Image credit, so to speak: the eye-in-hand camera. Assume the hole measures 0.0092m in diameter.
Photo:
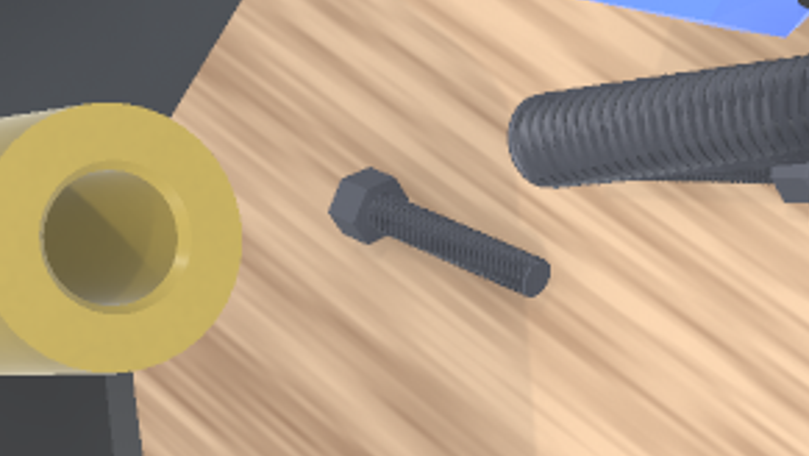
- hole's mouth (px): (118, 237)
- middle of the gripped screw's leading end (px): (543, 141)
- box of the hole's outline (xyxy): [49, 169, 182, 304]
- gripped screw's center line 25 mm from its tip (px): (778, 112)
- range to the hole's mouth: 12.6 cm
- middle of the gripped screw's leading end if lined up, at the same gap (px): (198, 230)
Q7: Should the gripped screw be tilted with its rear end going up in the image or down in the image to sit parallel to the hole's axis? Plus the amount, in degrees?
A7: 0 degrees
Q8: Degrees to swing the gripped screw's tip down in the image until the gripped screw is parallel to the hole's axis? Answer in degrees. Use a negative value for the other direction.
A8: 0
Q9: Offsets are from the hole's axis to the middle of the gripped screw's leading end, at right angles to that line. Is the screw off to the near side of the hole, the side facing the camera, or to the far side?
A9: far
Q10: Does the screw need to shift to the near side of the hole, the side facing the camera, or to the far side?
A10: near
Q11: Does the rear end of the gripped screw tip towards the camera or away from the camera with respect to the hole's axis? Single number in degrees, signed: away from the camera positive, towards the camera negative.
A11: -2
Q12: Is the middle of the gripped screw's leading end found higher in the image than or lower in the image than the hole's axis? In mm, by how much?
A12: higher, 3.8 mm
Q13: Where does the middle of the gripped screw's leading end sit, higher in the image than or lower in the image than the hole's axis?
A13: higher
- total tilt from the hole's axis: 2 degrees
